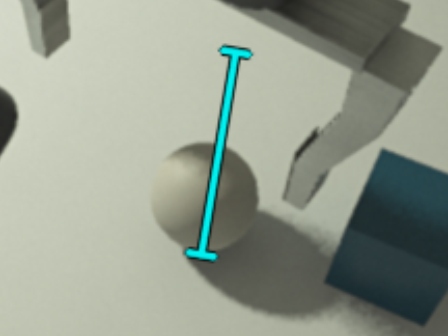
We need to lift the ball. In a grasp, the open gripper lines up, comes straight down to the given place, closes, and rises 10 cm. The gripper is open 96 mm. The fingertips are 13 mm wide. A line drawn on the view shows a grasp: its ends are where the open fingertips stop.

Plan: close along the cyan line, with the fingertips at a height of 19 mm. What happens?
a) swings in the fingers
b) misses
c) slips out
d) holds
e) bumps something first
d
